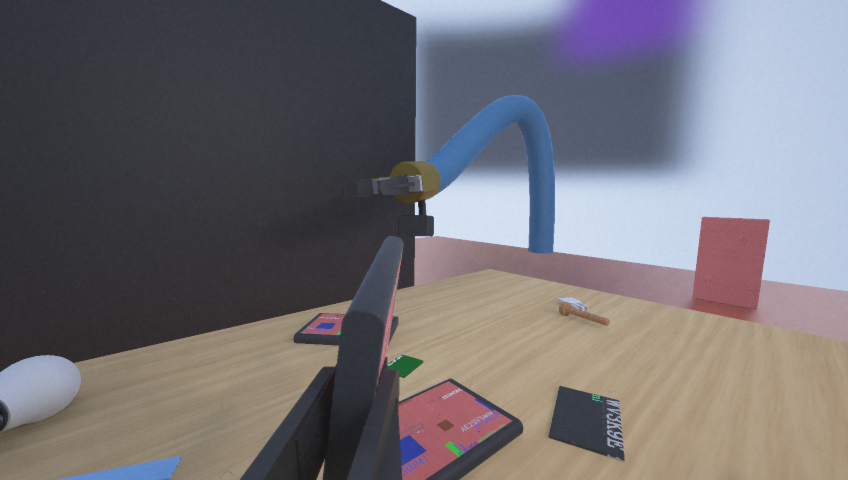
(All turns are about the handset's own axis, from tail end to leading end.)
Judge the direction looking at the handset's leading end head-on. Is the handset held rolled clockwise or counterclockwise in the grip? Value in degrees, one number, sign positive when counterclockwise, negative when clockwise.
8

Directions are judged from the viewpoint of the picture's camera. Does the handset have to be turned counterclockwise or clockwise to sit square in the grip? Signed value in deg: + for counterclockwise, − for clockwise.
8
